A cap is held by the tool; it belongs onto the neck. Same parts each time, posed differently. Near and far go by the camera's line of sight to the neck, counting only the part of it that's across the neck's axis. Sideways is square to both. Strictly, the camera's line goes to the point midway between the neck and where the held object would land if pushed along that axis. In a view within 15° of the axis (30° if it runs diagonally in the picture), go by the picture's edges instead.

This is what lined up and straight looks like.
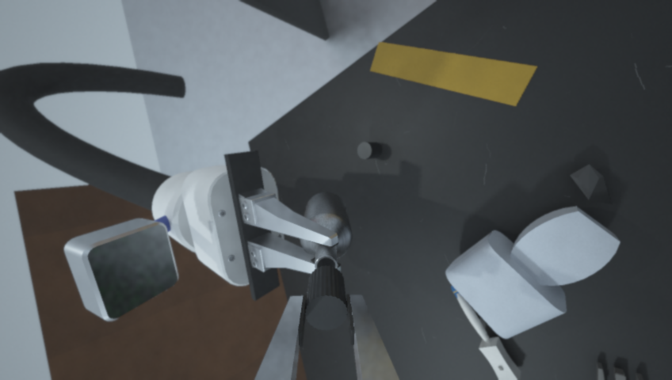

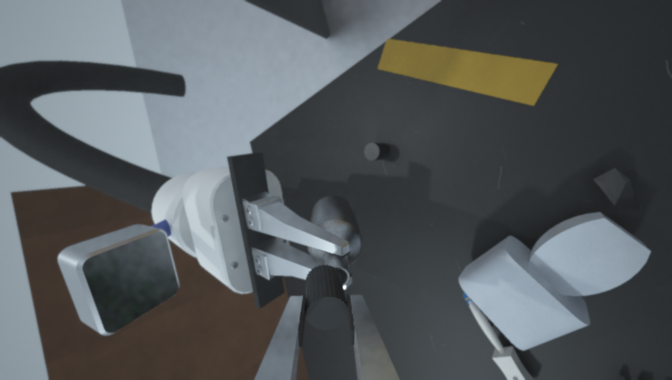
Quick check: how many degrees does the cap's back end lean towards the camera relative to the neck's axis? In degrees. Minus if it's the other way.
-3.0

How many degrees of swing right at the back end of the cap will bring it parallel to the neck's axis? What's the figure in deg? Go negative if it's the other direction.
-4.6

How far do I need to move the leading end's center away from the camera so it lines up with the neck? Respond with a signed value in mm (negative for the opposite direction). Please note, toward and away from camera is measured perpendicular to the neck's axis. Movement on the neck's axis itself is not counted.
1.5
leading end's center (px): [323, 279]
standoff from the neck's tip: 3.2 mm

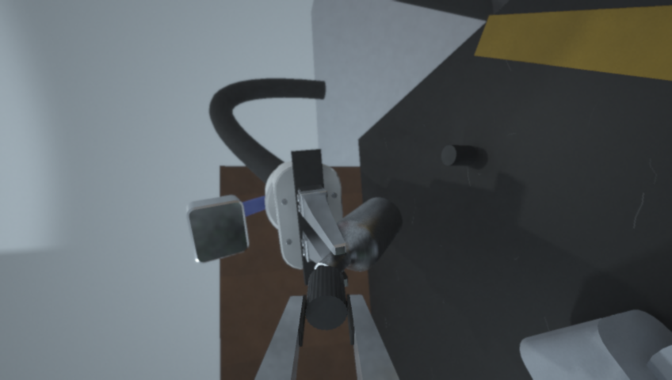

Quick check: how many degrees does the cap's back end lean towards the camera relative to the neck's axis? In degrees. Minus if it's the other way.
21.9

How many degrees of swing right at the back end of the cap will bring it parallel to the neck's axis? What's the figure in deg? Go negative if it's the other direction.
-25.0

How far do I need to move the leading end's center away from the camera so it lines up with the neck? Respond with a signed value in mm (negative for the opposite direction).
3.8
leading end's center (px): [326, 281]
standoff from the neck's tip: 5.3 mm

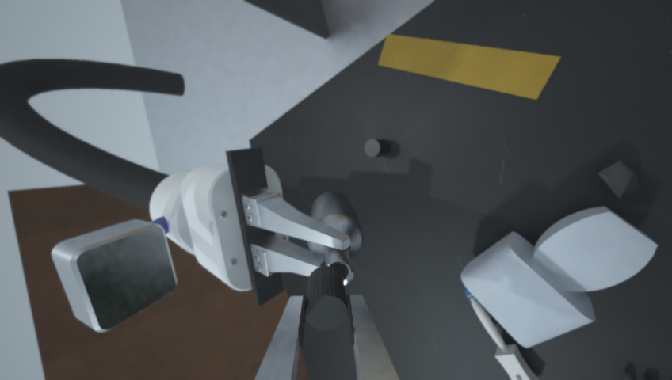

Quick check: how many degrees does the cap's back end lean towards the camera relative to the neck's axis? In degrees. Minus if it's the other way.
0.0

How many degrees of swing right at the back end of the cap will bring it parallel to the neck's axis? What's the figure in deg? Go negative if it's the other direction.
-0.4

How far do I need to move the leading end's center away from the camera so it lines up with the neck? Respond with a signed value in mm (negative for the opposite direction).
-3.2
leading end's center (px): [326, 281]
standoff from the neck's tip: 1.7 mm

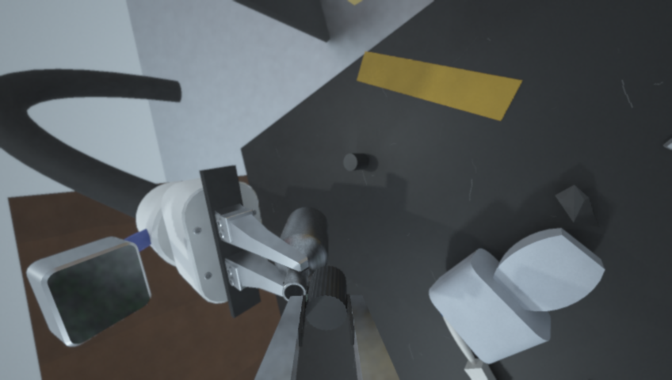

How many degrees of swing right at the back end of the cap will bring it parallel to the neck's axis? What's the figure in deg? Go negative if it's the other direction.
2.8

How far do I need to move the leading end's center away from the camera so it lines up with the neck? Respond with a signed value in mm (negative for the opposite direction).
11.6
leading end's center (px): [328, 281]
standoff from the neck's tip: 4.5 mm

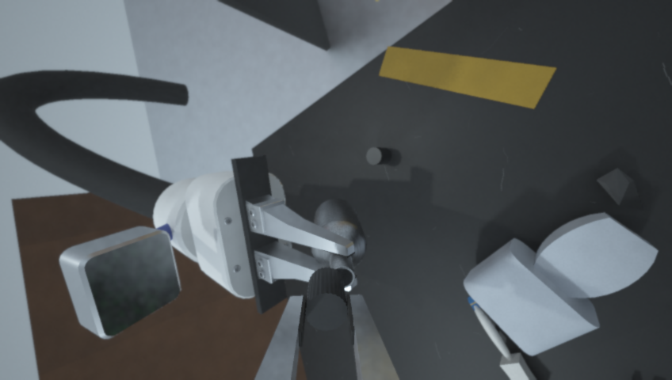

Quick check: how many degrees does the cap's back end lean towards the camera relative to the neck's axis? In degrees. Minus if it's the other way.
3.1

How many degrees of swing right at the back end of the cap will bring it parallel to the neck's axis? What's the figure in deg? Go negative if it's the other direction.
-0.3

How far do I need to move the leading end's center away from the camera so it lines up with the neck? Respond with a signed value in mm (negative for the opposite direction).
-1.1
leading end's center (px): [326, 283]
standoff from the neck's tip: 1.9 mm

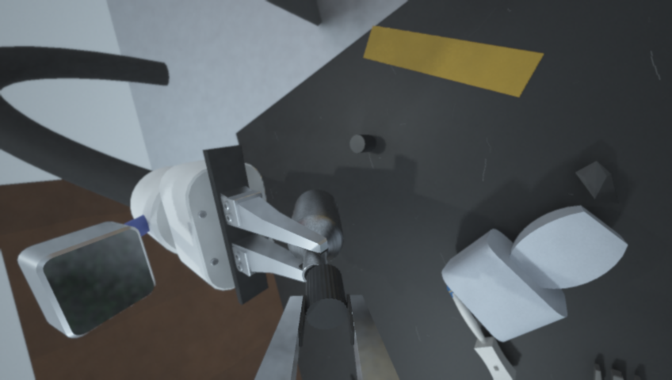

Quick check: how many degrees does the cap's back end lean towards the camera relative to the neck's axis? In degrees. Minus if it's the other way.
-4.0

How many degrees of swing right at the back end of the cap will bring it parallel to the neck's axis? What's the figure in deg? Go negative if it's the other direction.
-2.5

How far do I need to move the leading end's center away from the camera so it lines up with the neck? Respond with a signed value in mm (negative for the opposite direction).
-0.5
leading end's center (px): [324, 278]
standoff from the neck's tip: 1.6 mm

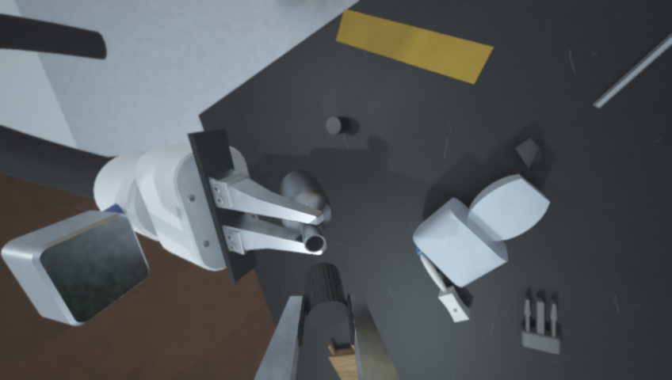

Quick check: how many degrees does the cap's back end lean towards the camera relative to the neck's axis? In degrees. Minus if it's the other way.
-5.7

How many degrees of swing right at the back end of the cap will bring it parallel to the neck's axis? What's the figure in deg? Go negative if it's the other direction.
3.8

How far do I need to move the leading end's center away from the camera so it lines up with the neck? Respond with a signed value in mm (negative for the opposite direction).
-3.1
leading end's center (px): [321, 275]
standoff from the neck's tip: 20.3 mm
